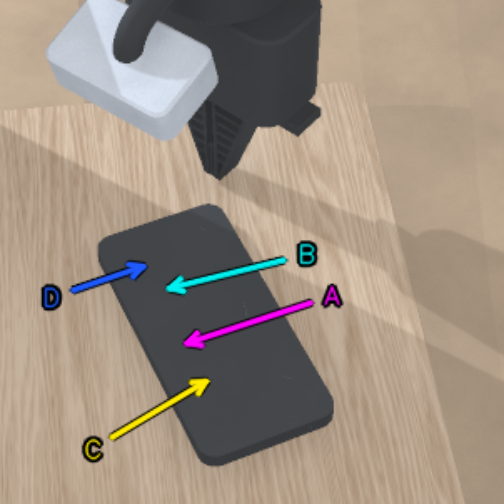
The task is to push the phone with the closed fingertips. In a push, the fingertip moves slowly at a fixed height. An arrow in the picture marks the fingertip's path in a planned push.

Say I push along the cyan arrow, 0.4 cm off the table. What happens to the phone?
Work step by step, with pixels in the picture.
The push goes from [283, 260] to [169, 288].
In the picture, it goes mostly left.
The center of mass is at [211, 327].
The push's line passes above the center of mass.
Pushing left, above the center of mass, turns it counterclockwise.
Answer: It slides, and turns counterclockwise by about 35° (seen from above).
